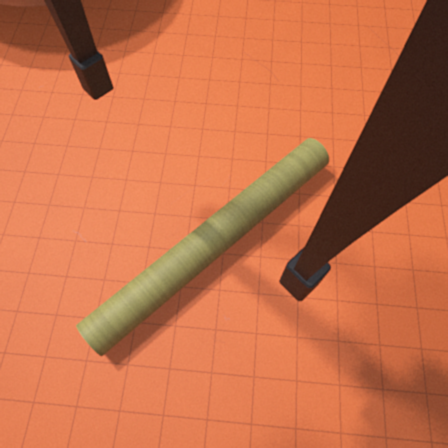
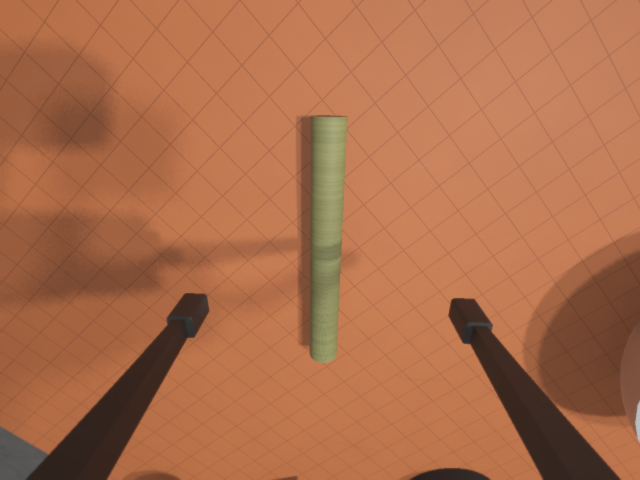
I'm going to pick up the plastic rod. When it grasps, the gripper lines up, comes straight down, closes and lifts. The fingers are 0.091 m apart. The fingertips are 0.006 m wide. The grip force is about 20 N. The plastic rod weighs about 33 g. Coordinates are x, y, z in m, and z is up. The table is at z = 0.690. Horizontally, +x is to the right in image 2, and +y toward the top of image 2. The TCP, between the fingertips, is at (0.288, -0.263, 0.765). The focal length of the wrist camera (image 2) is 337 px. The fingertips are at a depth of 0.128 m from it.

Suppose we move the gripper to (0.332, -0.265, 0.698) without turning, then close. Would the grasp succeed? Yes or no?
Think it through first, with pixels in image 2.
Open fingertips: (324, 240) and (488, 242)
Their height above the table: 0.008 m
Way in: a finger hits the plastic rod at (323, 252).
Answer: No

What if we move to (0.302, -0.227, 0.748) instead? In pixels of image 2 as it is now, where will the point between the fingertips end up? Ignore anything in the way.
(365, 200)

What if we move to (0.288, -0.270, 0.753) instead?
(327, 303)

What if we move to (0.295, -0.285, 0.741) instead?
(342, 315)
